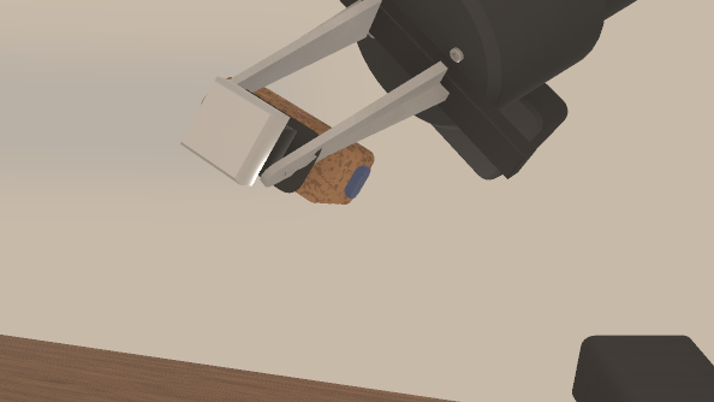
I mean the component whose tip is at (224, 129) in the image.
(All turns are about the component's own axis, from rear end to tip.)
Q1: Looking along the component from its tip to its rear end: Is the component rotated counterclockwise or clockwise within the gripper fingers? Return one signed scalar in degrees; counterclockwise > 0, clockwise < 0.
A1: +17.6
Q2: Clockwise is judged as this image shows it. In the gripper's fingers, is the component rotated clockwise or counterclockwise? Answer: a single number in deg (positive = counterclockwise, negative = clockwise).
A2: +17.6
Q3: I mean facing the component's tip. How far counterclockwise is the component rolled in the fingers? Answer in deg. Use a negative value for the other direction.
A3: +17.6
